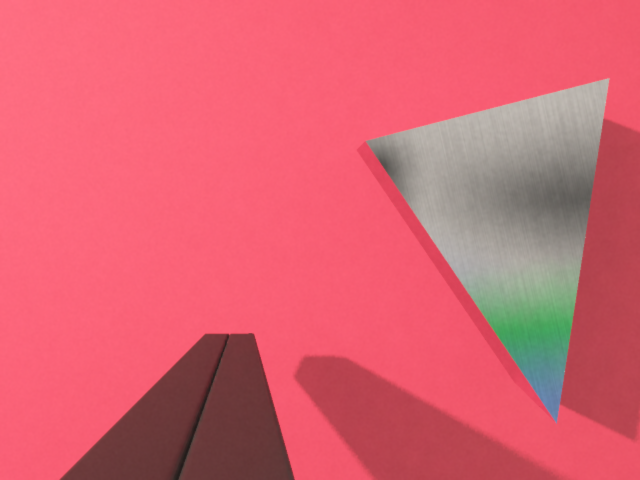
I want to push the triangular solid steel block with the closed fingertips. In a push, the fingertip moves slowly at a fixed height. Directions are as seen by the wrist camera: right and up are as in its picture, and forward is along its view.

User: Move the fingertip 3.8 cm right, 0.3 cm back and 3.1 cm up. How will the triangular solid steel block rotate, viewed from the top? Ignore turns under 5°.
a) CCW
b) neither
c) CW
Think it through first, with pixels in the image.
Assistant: The push goes from (230, 343) to (438, 177).
In the image, it goes mostly right.
The center of mass is at (491, 215). Projected to the push's height, it's at (497, 216).
The push's line passes above the center of mass.
Pushing right, above the center of mass, turns it clockwise.
Answer: c
